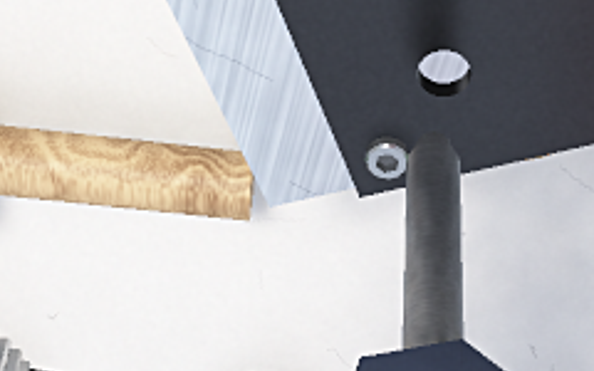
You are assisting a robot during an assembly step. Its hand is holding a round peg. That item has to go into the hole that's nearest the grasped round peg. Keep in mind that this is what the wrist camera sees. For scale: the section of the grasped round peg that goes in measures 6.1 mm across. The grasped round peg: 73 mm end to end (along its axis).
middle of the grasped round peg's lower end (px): (433, 145)
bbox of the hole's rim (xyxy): [417, 50, 470, 96]
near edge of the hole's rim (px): (444, 50)
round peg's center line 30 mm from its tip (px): (433, 325)
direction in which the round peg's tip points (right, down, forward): [0.00, -0.76, 0.65]
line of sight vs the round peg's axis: 36°
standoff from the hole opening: 8.4 mm
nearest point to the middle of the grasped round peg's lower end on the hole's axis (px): (444, 118)
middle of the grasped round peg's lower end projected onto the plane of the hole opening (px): (433, 101)
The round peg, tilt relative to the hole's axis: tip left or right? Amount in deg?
0°
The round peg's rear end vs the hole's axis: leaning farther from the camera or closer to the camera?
closer
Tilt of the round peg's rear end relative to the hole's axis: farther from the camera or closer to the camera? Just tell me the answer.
closer
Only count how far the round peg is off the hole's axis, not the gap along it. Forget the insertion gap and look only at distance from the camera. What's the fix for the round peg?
Move it toward the camera.
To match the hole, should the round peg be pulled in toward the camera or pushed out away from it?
Pulled in
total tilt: 2°
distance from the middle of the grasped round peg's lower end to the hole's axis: 4.0 mm
